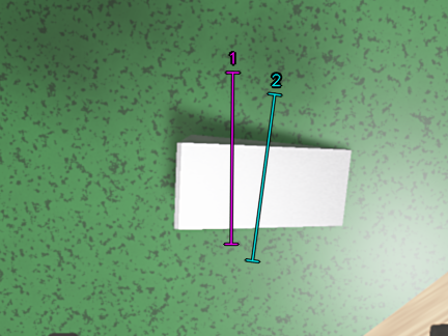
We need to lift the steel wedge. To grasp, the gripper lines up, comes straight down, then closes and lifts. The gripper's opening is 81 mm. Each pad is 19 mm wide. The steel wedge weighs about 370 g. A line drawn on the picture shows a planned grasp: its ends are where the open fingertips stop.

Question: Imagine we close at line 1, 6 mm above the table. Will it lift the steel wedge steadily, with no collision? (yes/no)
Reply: yes
